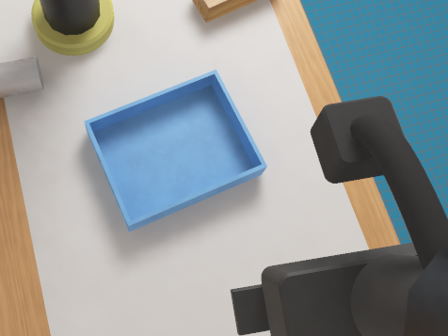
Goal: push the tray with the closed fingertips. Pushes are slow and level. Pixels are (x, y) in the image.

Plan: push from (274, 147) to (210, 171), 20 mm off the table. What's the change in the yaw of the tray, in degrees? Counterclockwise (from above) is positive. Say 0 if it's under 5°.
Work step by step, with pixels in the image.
In the image, it goes mostly left.
The center of mass is at (173, 150). Projected to the push's height, it's at (174, 146).
The push's line passes below the center of mass.
Pushing left, below the center of mass, turns it clockwise.
Answer: -21
